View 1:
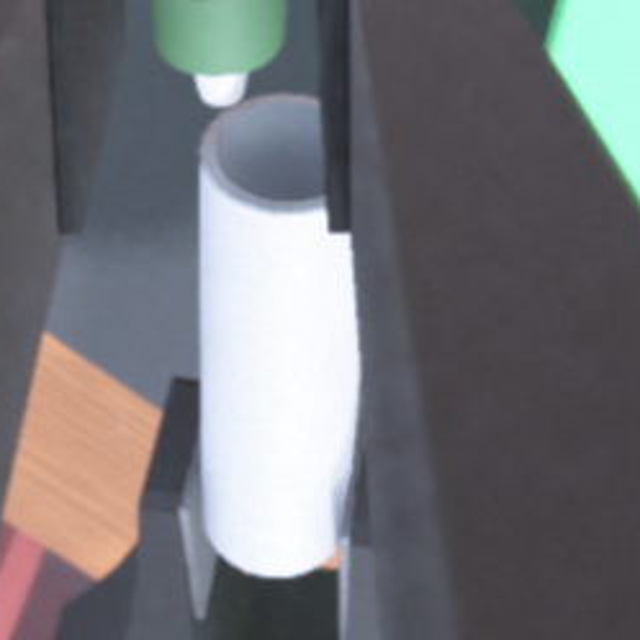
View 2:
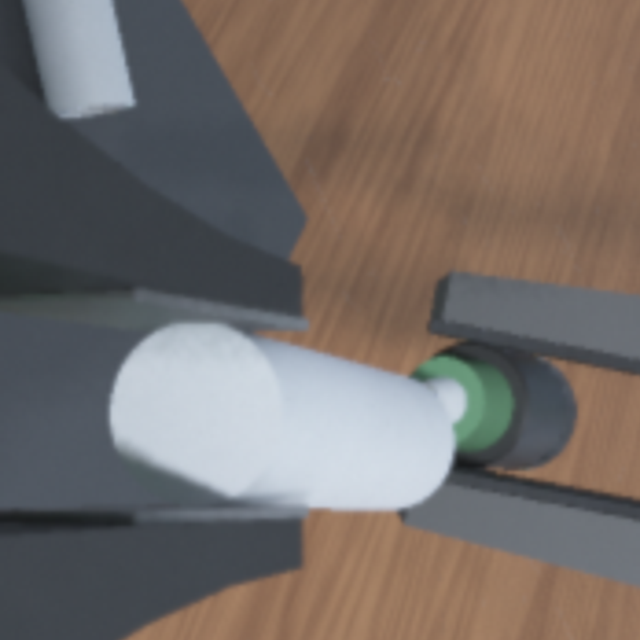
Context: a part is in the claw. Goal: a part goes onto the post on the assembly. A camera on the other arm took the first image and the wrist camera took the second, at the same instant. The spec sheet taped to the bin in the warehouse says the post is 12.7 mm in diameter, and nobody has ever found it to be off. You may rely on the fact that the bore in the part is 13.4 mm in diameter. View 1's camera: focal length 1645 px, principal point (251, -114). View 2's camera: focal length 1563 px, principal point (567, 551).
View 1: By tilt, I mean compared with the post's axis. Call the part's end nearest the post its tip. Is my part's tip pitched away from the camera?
Yes.
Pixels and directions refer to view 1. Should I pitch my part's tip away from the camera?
No.
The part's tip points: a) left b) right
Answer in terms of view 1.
b
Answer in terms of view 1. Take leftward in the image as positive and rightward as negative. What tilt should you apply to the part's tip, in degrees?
2°
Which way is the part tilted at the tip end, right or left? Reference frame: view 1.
Right
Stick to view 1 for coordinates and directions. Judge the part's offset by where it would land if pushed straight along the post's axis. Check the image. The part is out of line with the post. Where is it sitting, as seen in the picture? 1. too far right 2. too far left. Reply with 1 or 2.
1
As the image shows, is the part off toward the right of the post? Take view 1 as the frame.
Yes
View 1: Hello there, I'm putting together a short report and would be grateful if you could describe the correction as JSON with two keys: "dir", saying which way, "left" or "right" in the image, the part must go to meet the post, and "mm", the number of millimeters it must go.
{"dir": "left", "mm": 5.8}
